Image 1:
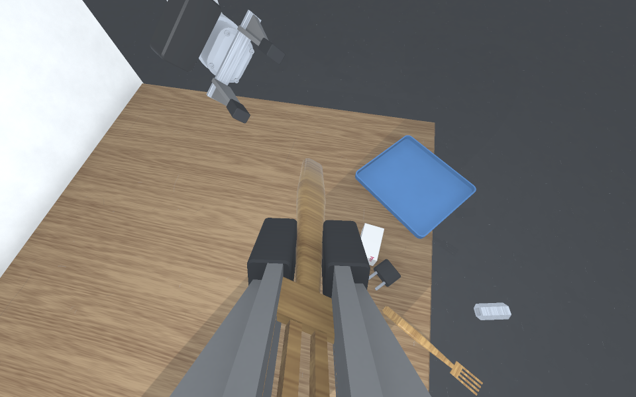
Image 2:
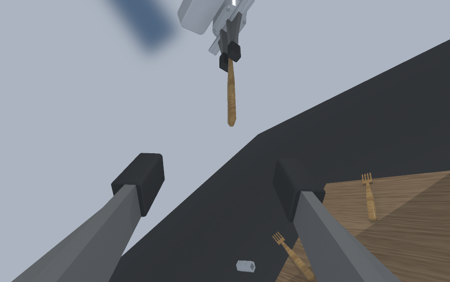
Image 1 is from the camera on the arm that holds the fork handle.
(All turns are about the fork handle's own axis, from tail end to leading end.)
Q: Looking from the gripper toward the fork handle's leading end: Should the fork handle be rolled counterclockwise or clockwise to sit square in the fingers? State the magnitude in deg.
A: counterclockwise, 27 degrees
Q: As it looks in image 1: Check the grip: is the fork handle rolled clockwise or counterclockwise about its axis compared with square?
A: clockwise
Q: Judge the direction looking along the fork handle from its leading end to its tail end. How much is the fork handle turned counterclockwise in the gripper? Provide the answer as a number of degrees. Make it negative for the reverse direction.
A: 27
